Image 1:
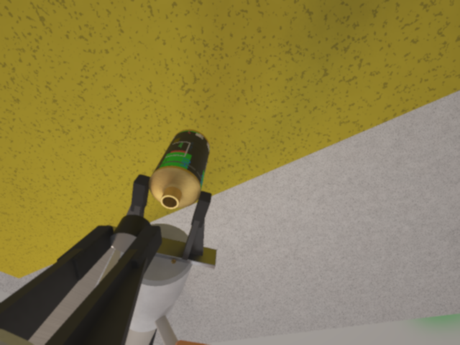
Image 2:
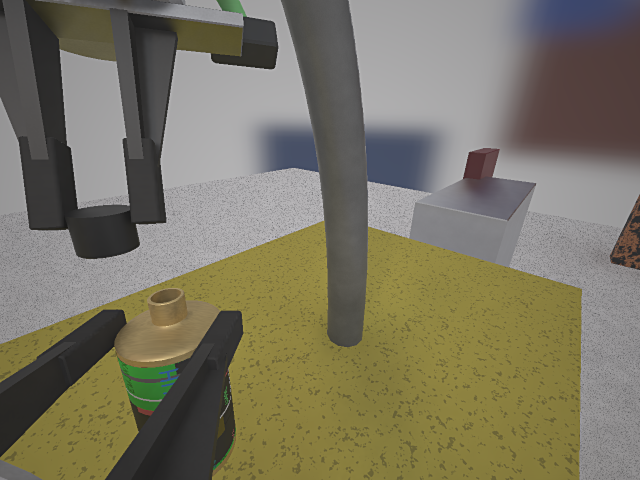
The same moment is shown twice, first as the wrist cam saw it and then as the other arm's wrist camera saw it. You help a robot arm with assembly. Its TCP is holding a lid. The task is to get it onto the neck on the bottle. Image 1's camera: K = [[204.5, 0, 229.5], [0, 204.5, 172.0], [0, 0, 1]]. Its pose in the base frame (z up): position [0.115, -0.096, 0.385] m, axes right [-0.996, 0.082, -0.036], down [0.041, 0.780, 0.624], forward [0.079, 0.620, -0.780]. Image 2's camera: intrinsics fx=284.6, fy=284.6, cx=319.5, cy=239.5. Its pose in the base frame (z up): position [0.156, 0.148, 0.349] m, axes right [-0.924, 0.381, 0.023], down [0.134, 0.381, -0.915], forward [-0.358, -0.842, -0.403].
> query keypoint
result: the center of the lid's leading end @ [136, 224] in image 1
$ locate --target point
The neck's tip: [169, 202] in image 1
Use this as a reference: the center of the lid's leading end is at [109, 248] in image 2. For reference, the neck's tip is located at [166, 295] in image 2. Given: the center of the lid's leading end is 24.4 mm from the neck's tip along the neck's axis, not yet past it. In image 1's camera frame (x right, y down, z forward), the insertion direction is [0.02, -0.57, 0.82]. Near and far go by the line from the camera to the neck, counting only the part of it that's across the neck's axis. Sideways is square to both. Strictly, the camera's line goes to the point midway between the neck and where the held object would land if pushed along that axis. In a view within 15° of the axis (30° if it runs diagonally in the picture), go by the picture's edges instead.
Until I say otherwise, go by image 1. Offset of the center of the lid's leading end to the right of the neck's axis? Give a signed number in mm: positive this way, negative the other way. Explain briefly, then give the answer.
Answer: Leading end at [136, 224], neck at [169, 202]
Gap along the axis ≈ 24.4 mm
Pushed straight on, it lands at [148, 201]
Its miss has a component of 19.7 px left
Scale that way ≈ 1.27 px/mm
Offset = 19.7 / 1.27 = 15.5 mm
Answer: -15.5

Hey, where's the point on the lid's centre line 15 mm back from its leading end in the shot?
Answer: [127, 242]

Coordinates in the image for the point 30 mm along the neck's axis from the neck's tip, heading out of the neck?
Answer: [158, 232]

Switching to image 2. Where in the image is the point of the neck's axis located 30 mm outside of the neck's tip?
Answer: [153, 232]

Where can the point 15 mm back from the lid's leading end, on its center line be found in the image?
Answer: [100, 213]

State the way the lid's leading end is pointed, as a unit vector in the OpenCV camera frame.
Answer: [-0.01, 0.94, 0.34]

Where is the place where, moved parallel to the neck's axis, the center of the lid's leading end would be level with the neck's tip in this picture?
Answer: [123, 300]

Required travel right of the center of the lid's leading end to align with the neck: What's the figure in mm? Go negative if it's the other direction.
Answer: +16.2

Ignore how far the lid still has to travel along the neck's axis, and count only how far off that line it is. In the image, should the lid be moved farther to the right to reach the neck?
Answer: Yes
